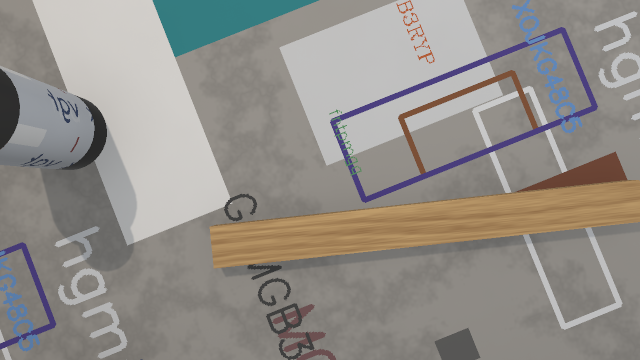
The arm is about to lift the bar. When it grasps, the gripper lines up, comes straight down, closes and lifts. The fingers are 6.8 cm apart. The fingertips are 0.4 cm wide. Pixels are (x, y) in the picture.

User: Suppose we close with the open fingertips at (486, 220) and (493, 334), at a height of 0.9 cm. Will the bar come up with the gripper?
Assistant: No
